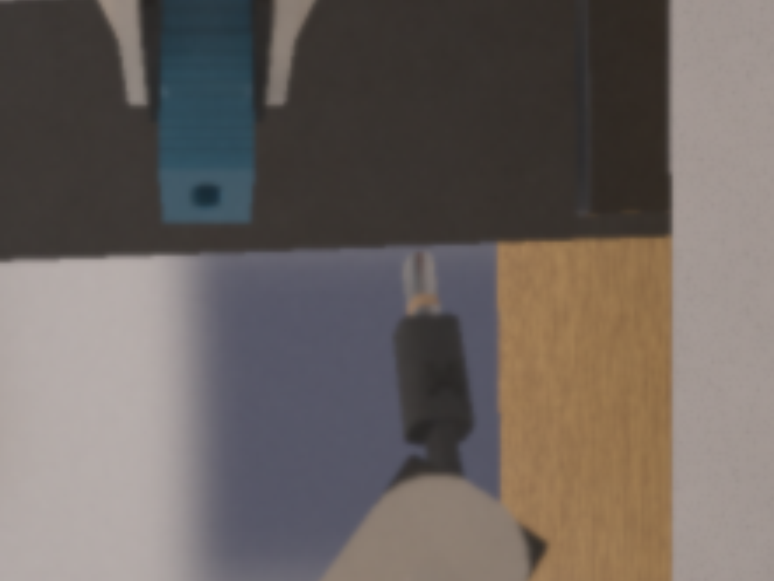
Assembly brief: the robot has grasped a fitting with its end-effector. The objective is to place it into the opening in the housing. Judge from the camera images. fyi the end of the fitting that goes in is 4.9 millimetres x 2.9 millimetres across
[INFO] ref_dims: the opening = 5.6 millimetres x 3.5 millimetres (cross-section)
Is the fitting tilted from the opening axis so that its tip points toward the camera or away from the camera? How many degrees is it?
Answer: 8° away
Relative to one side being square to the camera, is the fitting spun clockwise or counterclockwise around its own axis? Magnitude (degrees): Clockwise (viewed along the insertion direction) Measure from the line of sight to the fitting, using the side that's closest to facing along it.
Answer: Hard to tell from this view: somewhere between 34° clockwise and 3° counterclockwise. A closer look or another angle would help.
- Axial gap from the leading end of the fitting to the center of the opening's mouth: 8 mm
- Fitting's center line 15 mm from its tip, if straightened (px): (428, 389)
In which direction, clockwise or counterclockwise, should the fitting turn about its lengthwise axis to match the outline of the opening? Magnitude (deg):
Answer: Unclear from this view: somewhere between 17° clockwise and 20° counterclockwise. A closer look or another angle would help.
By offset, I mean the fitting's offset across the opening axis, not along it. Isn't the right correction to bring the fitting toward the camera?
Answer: Yes
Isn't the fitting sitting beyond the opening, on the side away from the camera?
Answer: Yes
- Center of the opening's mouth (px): (206, 197)
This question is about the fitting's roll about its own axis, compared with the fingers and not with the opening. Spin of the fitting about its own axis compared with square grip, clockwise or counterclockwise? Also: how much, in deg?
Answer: Hard to tell from this view: somewhere between 32° clockwise and 5° counterclockwise. I'd look again from closer, or from another side.
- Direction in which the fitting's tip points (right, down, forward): [0.00, -0.87, 0.50]
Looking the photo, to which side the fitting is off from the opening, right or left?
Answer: Right
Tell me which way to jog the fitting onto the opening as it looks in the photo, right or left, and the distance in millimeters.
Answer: Left, 24 millimeters
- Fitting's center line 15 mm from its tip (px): (432, 382)
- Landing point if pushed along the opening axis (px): (411, 198)
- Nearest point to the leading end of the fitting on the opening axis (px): (206, 261)
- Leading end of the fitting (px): (417, 263)
